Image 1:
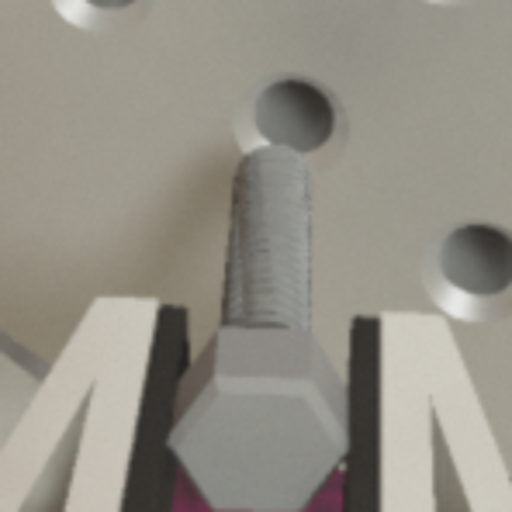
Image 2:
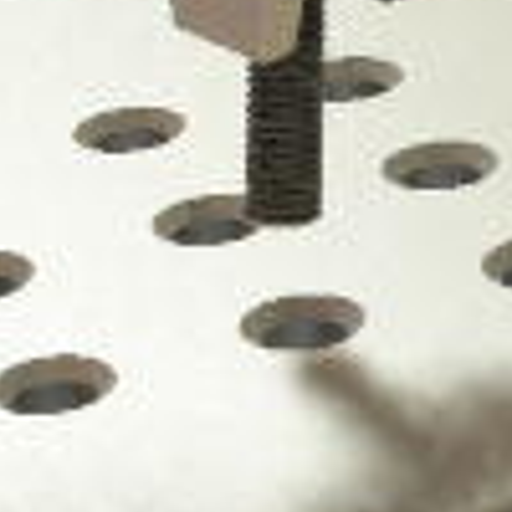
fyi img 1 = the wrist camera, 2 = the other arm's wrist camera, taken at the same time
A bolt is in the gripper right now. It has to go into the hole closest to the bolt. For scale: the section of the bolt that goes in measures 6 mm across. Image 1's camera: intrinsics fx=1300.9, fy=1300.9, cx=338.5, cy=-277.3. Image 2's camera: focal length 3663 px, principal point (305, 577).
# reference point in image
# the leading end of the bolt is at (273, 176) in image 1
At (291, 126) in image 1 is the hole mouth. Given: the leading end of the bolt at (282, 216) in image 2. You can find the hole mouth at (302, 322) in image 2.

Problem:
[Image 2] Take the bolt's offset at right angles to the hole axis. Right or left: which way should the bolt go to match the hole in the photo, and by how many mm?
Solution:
Right, 0.7 mm
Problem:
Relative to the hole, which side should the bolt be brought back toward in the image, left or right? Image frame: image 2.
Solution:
Right
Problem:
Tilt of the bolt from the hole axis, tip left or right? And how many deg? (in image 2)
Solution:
6° left
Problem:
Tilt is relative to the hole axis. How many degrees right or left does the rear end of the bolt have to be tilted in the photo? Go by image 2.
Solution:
6° left.
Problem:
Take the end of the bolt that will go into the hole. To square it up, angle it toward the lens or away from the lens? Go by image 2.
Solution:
Away from the lens
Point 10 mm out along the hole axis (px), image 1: (268, 198)
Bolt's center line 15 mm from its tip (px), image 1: (266, 317)
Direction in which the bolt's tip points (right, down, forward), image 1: [-0.02, -0.27, 0.96]
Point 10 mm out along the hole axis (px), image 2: (290, 200)
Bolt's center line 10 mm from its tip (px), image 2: (284, 85)
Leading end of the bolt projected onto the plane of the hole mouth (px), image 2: (293, 319)
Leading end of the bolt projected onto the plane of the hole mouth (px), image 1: (292, 116)
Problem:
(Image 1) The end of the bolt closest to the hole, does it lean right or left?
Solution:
It leans left.
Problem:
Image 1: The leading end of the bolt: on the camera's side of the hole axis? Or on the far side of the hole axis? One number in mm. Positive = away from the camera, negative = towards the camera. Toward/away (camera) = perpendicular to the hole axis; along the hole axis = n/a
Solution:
-0.9
